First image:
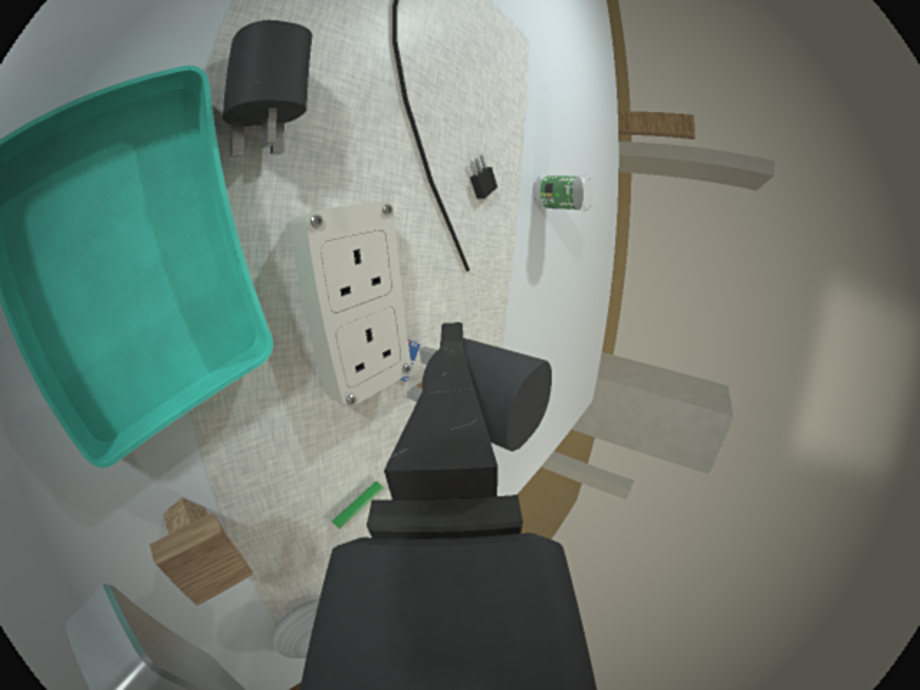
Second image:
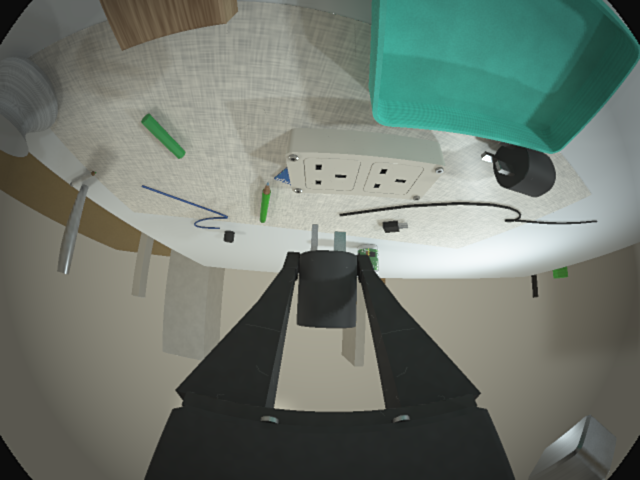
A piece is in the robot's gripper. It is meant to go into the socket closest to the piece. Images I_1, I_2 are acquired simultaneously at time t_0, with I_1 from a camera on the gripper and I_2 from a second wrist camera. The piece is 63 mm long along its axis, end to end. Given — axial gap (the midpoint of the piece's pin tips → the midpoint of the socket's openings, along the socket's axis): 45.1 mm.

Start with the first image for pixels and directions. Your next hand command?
It's lined up and straight, so slide it straight in.
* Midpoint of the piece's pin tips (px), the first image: [423, 367]
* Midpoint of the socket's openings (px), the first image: [371, 346]
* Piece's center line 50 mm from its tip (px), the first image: [505, 397]
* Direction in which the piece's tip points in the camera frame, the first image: [-0.78, -0.23, 0.58]
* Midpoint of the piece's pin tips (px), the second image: [329, 231]
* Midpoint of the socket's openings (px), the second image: [330, 175]
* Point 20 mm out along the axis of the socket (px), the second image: [330, 199]
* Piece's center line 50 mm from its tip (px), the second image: [326, 305]
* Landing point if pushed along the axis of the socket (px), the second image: [330, 175]
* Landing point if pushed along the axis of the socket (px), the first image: [371, 347]
